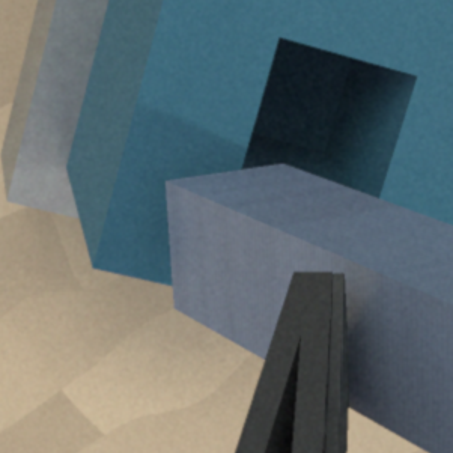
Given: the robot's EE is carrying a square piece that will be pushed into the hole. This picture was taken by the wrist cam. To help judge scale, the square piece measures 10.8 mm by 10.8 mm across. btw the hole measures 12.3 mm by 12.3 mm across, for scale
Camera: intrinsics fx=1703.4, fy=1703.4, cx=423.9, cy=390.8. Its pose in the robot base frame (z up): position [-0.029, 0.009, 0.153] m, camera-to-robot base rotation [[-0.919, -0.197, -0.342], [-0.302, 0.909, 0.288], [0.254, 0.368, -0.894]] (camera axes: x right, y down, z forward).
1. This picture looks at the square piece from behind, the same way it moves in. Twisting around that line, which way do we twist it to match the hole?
Clockwise.
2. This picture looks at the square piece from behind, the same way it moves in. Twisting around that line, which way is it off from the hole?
Counterclockwise.
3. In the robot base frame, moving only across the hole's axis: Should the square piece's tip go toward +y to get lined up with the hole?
no
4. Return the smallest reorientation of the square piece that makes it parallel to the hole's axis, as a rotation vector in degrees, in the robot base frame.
[-8, 16, 0]
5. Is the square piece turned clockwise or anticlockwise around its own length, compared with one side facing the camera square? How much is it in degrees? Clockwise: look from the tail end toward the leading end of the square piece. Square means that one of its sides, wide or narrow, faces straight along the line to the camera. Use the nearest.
anticlockwise, 31 deg
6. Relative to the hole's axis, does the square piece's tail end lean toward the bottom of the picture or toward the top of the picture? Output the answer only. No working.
up
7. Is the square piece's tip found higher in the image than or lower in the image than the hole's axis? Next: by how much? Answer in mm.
lower, 8.2 mm
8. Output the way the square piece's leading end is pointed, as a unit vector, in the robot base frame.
[0.28, 0.14, -0.95]
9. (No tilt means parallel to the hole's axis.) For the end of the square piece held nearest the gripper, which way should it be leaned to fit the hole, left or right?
left
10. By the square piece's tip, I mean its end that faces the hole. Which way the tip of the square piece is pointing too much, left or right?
It points too much to the left.
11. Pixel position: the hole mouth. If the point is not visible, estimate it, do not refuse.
(328, 127)
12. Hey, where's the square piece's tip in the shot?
(229, 235)
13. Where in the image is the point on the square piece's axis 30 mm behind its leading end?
(421, 324)
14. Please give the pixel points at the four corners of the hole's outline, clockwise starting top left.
(279, 36), (417, 76), (374, 213), (238, 179)
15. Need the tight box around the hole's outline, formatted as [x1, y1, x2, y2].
[238, 36, 417, 213]
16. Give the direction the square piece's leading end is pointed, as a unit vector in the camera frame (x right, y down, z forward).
[-0.54, -0.28, 0.79]
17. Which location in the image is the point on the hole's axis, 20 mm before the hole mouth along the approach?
(383, 189)
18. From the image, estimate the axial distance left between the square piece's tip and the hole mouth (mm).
2.1 mm
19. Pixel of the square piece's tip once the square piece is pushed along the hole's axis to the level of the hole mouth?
(225, 228)
